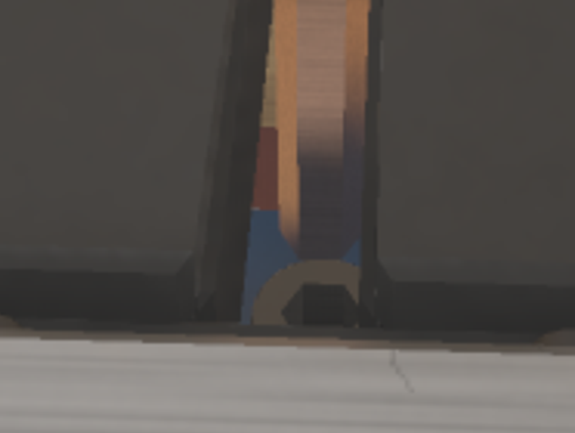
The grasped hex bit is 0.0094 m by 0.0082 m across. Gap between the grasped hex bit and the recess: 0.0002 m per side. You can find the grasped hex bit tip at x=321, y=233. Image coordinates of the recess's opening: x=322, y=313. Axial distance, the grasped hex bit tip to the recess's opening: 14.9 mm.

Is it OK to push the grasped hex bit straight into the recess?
Yes. It's lined up and straight, so push it straight in.
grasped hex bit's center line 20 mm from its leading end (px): x=322, y=111
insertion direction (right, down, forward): [-0.03, 0.76, 0.64]
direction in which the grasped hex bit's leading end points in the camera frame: [-0.03, 0.76, 0.64]
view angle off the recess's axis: 36.2°
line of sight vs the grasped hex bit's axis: 39.0°
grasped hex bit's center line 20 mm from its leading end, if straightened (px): x=322, y=111
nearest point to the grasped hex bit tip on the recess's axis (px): x=322, y=233
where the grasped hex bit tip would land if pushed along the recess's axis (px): x=320, y=314
